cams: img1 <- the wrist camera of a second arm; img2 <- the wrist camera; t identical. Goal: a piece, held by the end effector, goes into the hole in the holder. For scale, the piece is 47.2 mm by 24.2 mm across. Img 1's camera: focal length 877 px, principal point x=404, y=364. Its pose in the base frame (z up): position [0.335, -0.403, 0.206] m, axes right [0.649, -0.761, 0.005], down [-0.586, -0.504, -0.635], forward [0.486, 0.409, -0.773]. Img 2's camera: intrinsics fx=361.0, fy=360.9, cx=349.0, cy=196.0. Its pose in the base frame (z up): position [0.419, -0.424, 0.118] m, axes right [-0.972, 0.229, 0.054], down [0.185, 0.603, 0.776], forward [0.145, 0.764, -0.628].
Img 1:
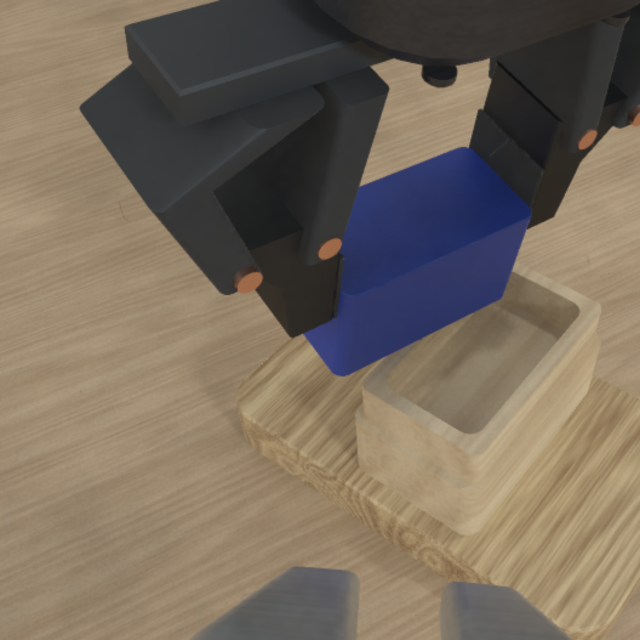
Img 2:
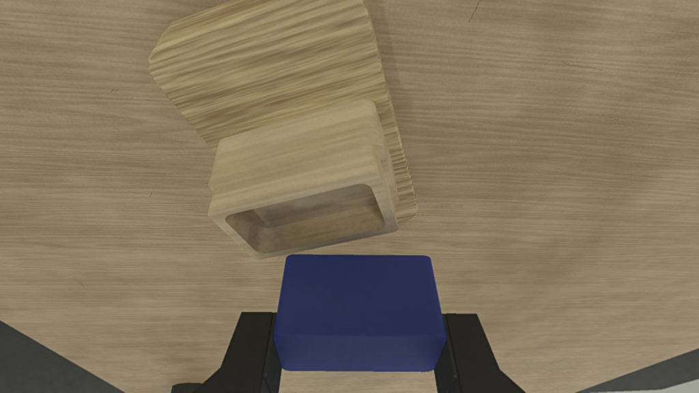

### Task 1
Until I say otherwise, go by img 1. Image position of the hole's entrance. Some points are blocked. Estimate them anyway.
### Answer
x=486, y=344
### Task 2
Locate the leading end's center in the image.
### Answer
x=396, y=299
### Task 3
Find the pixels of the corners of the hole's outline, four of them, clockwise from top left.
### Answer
x=496, y=263, x=585, y=308, x=473, y=439, x=379, y=382
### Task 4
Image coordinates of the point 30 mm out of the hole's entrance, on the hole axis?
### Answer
x=497, y=251
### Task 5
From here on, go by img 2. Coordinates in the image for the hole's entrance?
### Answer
x=307, y=222
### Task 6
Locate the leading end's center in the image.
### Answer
x=357, y=276
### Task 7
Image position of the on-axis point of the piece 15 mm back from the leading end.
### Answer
x=358, y=316
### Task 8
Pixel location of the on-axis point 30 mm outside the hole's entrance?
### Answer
x=305, y=310
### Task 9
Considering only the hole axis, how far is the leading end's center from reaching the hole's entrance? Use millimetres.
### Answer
13 mm
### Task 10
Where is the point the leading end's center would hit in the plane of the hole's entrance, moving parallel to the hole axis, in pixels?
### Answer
x=355, y=242
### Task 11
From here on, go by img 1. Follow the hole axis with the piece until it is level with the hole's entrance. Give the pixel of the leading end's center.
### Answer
x=396, y=337
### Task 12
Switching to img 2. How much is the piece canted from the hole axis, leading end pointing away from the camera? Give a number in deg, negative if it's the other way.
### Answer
8
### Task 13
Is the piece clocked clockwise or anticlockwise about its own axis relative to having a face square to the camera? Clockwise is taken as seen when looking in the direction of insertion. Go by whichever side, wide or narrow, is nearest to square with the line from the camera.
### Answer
Clockwise
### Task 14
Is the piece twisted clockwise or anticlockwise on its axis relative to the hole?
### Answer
Clockwise
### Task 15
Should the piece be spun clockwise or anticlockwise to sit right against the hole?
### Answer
anticlockwise
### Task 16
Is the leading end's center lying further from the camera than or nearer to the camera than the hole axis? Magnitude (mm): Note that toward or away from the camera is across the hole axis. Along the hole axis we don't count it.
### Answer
14 mm further
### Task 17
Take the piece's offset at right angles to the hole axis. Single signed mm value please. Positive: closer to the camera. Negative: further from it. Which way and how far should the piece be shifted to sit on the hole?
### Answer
14
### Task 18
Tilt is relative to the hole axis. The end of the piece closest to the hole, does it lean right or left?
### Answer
It leans right.
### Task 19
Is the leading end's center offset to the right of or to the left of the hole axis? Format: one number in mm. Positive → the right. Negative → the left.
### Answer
16
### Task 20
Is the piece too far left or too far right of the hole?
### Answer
right
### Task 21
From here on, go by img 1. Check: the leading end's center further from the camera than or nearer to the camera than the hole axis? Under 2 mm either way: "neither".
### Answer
neither
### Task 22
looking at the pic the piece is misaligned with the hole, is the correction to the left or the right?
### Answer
to the right
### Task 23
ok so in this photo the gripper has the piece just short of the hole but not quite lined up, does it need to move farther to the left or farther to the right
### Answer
farther to the right
